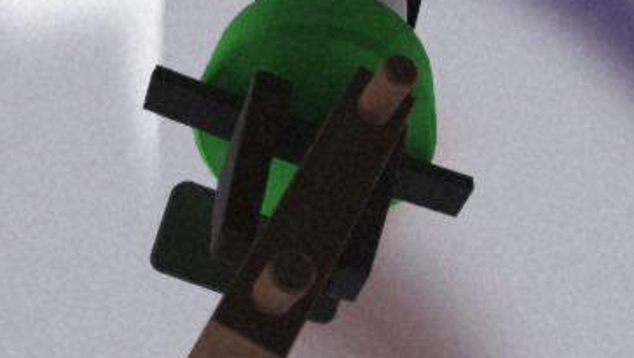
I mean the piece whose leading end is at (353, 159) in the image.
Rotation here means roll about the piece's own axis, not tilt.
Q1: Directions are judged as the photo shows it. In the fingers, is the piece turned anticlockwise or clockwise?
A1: Clockwise

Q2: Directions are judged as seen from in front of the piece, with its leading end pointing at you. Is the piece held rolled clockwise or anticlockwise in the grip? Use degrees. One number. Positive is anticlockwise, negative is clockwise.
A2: -13

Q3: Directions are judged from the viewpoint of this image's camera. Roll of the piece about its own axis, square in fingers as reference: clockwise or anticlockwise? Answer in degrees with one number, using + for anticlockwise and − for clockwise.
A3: -13
